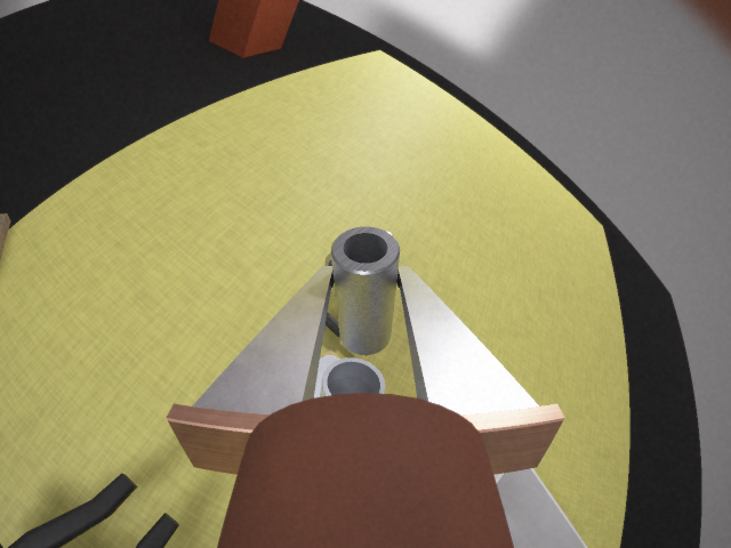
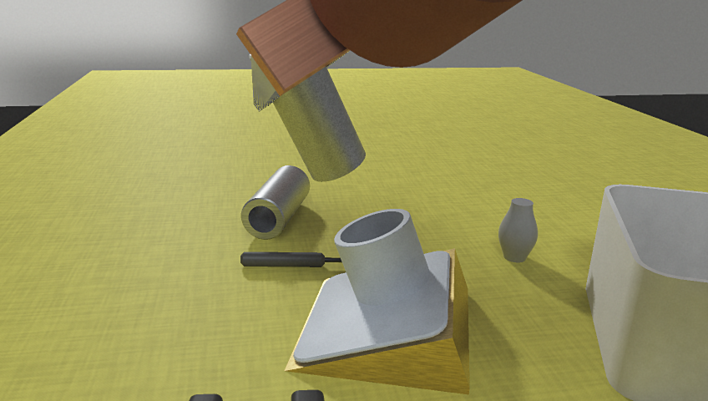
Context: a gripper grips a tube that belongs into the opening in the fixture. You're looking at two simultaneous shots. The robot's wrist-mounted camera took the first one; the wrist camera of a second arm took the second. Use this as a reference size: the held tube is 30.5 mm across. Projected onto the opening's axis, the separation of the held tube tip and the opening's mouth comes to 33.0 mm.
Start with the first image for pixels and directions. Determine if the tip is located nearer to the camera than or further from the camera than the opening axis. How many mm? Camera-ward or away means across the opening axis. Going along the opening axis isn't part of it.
Further, 15.2 mm

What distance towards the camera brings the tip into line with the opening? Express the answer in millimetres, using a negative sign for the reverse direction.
15.2

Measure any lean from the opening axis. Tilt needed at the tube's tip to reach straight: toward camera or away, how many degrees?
Toward, 9.9°

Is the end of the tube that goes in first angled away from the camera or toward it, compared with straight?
away

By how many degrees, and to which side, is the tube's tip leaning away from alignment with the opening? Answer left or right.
7.7 degrees, right

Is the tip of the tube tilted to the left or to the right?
The tip is tilted to the right.
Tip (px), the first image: (365, 332)
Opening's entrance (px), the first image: (353, 383)
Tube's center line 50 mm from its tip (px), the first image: (365, 276)
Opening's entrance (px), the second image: (371, 226)
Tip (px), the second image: (338, 164)
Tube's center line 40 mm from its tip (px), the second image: (305, 96)
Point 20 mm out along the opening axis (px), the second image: (358, 191)
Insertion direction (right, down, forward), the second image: [0.33, 0.90, 0.29]
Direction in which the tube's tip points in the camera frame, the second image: [0.38, 0.79, 0.48]
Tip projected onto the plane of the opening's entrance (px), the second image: (359, 221)
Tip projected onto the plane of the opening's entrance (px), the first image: (357, 364)

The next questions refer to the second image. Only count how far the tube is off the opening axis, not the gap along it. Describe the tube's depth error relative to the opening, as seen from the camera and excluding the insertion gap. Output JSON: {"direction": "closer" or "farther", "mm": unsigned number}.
{"direction": "farther", "mm": 14.4}

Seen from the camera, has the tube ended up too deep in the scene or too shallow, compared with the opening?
Too deep

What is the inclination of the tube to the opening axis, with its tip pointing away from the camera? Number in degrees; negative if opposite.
11.5

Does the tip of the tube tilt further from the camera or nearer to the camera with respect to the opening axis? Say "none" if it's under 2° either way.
Further
